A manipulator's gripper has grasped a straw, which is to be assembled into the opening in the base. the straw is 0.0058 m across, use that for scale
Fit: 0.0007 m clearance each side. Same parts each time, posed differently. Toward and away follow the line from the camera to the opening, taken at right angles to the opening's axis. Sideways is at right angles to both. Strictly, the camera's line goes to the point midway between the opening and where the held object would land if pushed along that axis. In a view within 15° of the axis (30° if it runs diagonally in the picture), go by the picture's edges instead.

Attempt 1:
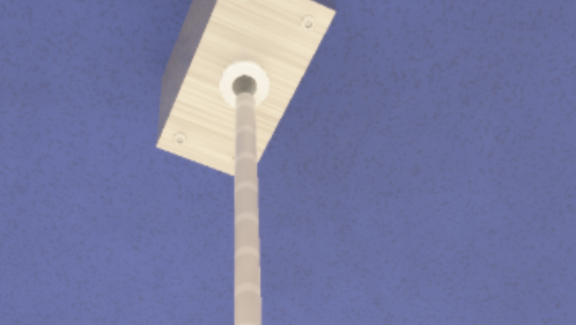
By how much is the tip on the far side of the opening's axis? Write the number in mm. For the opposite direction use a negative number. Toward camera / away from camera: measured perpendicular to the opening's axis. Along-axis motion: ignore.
2
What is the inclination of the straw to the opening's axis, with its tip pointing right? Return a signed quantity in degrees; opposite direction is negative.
0.4
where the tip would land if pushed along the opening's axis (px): [244, 92]

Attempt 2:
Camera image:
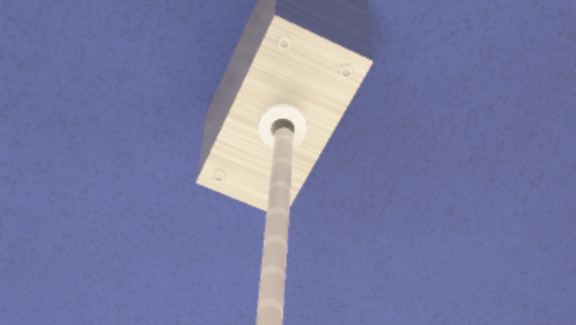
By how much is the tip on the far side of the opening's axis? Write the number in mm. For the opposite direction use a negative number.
-1
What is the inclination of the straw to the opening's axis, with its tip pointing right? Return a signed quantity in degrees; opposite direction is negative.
1.0
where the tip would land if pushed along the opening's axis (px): [284, 126]

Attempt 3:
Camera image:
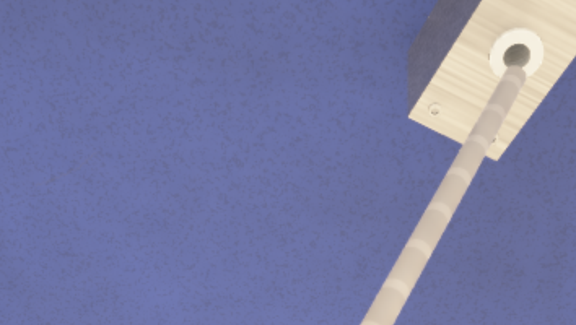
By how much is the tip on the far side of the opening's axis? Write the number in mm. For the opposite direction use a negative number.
-3
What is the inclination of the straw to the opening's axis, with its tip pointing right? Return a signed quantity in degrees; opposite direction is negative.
21.7
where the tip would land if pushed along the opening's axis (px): [510, 48]
